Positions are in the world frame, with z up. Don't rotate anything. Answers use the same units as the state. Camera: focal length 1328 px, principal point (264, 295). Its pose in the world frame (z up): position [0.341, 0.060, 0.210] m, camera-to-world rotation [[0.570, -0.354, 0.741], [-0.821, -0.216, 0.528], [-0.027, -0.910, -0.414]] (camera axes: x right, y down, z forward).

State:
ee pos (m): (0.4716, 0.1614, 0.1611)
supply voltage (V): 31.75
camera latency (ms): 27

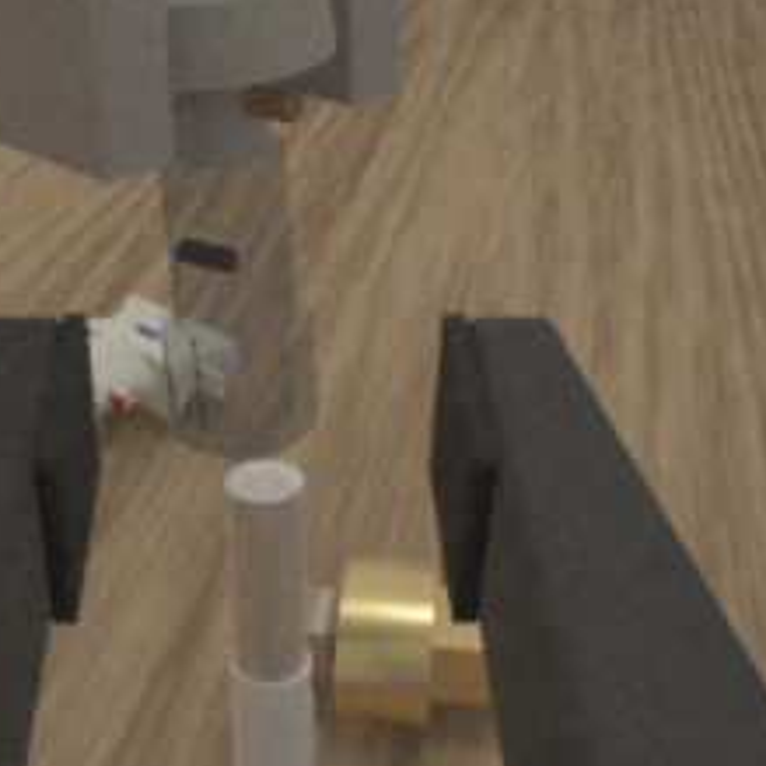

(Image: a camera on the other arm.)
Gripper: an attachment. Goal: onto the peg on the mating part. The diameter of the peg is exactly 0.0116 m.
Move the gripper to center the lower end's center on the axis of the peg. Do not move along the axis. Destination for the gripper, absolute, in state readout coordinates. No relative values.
(0.4757, 0.1613, 0.1611)

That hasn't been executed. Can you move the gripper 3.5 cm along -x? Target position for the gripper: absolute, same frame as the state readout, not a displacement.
(0.4366, 0.1614, 0.1611)
